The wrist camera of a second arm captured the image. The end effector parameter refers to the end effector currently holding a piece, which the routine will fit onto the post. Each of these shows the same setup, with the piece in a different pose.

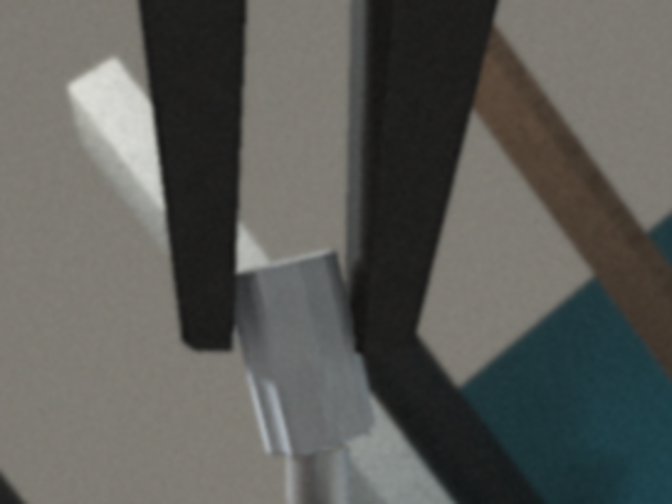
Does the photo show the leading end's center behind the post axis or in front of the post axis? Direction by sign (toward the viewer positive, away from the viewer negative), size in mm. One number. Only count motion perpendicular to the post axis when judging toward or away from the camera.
3
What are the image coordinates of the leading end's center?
(321, 437)
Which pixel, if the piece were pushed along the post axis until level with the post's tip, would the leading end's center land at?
(321, 449)

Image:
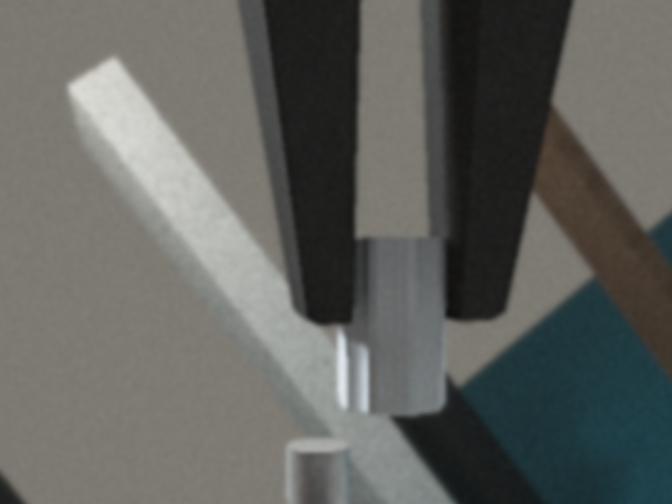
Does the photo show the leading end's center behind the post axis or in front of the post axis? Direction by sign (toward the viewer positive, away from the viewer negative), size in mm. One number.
-6
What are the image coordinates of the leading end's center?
(391, 405)
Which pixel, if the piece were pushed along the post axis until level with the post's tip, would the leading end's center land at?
(391, 435)
